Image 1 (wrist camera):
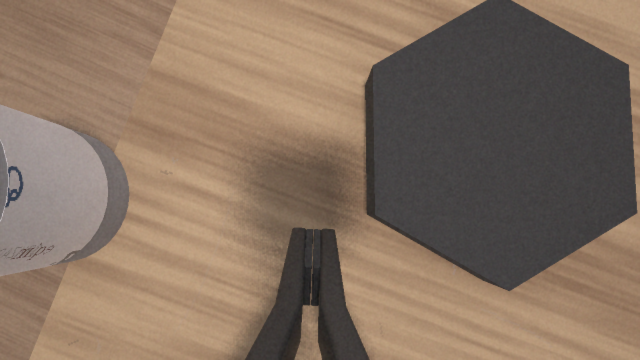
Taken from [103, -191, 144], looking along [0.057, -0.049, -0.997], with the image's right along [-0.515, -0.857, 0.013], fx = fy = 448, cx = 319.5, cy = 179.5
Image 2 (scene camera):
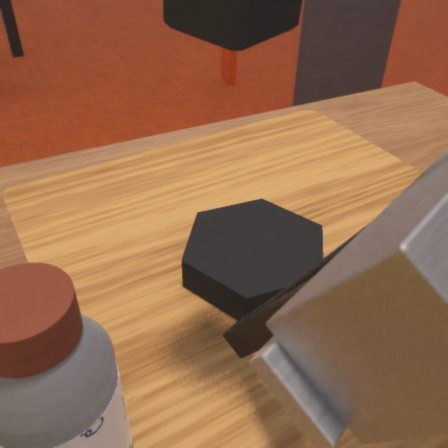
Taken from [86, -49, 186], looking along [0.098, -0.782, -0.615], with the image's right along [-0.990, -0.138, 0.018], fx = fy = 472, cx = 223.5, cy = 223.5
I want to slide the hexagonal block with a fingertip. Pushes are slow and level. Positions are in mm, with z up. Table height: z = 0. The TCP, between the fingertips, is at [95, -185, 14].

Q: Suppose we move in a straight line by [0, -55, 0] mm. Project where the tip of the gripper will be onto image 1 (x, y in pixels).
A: [474, 149]

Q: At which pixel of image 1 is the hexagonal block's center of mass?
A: [490, 143]

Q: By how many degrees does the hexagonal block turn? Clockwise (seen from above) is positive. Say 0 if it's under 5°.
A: 0
